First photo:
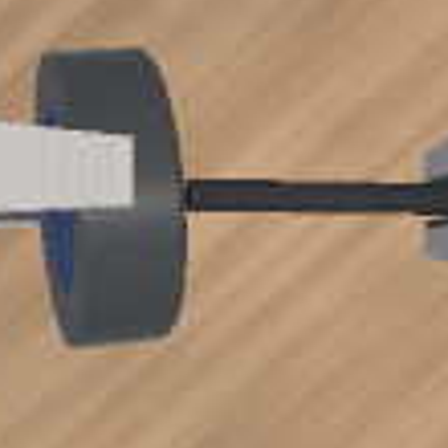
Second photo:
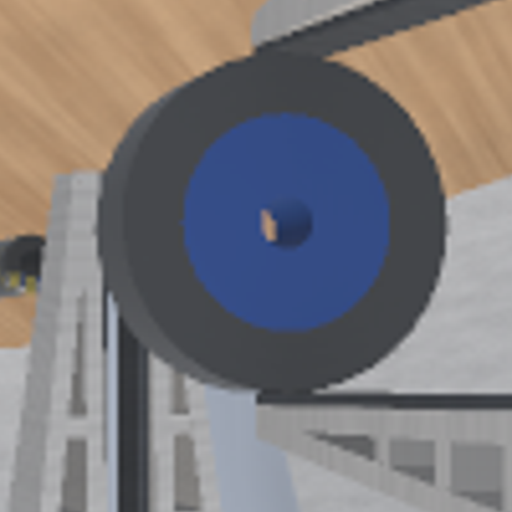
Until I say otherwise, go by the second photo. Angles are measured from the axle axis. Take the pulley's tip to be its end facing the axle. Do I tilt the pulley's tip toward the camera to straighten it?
Yes.

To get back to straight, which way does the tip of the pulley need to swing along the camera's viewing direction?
Toward the camera

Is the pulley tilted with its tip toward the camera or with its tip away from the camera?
It's tilted 6° with its tip away from the camera.
